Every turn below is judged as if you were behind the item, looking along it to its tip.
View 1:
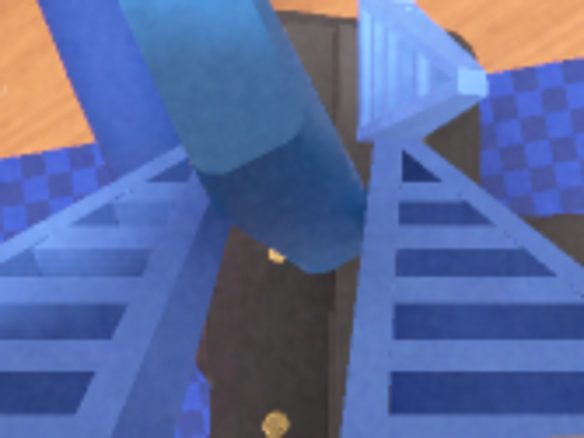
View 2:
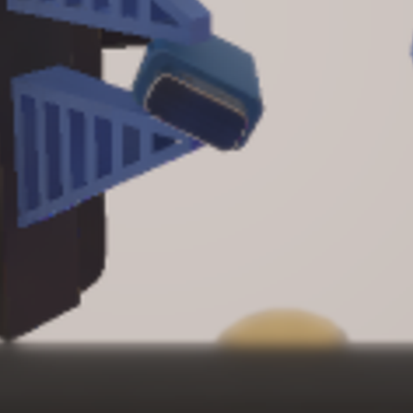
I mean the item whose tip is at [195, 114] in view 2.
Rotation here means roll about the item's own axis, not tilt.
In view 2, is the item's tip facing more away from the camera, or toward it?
Toward
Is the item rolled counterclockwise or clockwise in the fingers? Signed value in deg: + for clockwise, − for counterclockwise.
-27
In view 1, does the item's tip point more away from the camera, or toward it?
Away
